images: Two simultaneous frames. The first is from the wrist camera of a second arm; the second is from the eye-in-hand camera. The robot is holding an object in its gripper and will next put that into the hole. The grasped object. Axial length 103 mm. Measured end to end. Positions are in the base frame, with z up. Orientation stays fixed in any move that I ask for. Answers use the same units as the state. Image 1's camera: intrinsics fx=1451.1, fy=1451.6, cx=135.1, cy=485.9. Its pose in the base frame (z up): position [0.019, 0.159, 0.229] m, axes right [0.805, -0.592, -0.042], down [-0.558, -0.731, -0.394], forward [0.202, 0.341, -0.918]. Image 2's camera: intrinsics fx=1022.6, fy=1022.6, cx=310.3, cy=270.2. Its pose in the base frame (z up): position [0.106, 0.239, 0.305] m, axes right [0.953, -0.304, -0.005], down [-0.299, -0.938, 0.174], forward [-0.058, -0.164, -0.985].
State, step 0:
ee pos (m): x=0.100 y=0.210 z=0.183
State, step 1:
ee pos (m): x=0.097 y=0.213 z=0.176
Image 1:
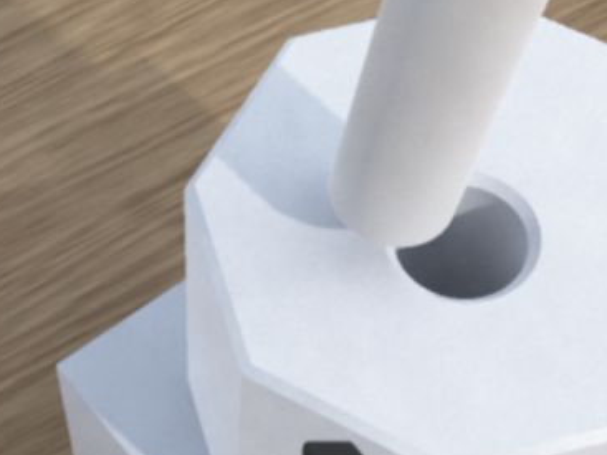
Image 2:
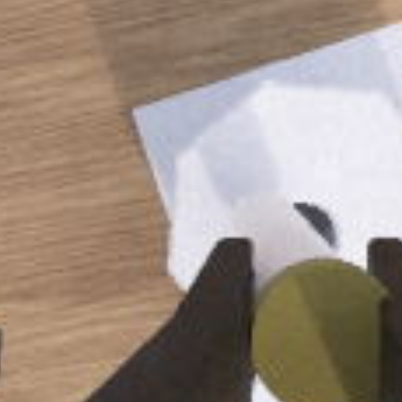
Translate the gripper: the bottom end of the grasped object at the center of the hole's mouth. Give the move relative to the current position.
x=0.006 y=-0.006 z=-0.005
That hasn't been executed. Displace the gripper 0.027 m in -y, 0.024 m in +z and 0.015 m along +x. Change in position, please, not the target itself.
x=0.015 y=-0.027 z=0.024
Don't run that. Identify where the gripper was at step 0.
x=0.100 y=0.210 z=0.183
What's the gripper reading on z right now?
0.176 m
